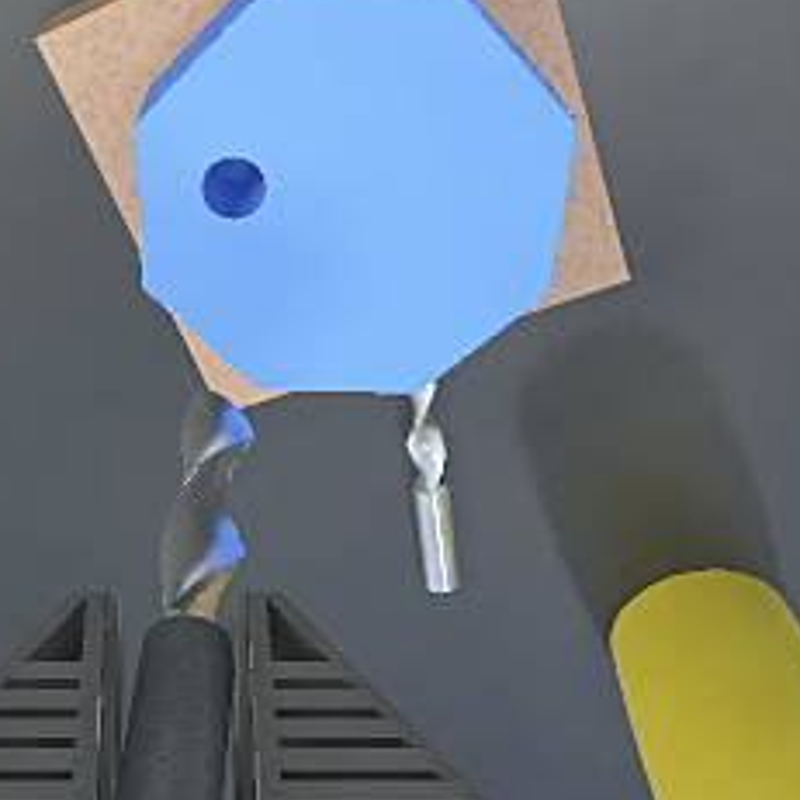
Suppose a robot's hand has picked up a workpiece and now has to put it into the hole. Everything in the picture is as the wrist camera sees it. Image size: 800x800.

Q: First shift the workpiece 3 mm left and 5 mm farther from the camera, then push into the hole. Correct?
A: No. That move goes the wrong way. Move the workpiece 3 mm left and 5 mm closer to the camera. Then slide it straight in.
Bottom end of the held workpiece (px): (221, 411)
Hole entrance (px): (233, 188)
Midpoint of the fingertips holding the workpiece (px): (176, 621)
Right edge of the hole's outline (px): (265, 192)
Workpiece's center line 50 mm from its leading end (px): (190, 641)
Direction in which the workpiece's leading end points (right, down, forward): [0.11, -0.54, 0.84]
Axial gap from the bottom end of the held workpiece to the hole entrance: 82 mm
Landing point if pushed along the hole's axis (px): (243, 210)
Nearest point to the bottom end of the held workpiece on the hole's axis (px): (206, 383)
